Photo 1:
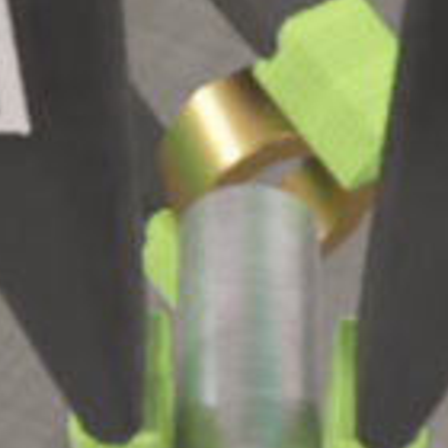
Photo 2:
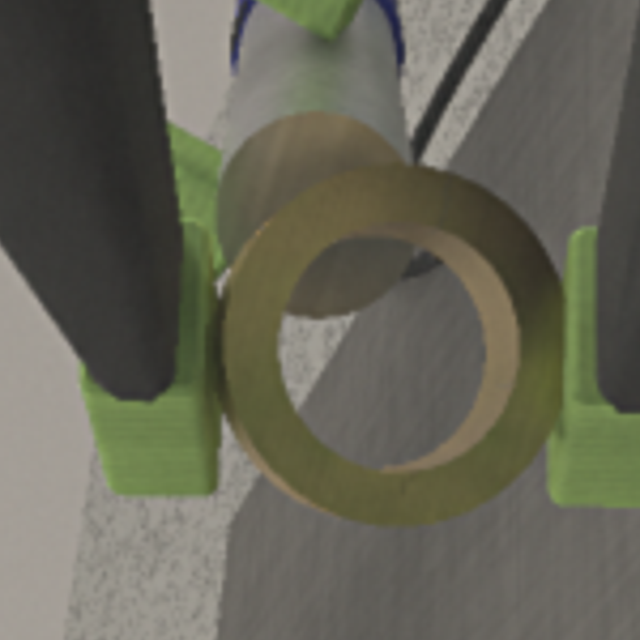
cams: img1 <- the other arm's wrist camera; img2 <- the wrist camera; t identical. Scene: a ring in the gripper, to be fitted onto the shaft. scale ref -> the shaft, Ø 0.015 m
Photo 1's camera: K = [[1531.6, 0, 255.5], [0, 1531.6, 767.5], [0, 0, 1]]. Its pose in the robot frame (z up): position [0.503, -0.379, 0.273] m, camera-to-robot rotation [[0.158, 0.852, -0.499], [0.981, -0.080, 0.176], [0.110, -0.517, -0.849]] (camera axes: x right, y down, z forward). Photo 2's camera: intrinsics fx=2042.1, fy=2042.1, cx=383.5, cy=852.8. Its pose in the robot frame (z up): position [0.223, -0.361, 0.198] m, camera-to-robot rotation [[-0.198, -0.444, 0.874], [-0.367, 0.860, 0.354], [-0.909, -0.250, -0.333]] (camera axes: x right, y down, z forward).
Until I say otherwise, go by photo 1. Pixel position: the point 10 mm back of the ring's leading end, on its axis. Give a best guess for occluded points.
(252, 147)

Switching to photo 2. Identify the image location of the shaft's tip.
(317, 218)

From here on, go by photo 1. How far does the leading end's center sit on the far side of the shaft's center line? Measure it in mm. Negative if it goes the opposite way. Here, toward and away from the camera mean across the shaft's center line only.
6.8

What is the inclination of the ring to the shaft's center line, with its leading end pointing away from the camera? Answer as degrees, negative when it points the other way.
3

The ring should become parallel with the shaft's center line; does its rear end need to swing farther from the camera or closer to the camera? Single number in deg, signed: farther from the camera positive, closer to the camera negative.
3

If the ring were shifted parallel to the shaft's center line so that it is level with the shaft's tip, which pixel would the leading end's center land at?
(284, 283)

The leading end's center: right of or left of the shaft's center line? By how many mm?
right, 3.9 mm

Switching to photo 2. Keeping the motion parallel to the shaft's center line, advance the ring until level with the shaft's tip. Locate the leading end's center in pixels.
(372, 309)

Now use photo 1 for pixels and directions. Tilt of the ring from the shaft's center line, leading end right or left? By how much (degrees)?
right, 22°

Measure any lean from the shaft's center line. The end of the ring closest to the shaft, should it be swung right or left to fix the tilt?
It should be swung left.

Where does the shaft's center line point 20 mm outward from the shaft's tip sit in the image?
(250, 99)

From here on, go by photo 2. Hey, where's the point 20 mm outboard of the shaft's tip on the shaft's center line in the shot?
(317, 302)

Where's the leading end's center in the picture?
(375, 353)

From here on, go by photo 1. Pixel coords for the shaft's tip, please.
(248, 238)

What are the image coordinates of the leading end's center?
(284, 212)

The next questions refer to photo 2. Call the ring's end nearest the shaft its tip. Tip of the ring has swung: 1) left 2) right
1

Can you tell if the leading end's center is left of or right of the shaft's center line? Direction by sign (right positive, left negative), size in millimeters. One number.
3.8

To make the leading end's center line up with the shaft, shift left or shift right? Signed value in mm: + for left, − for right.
3.8
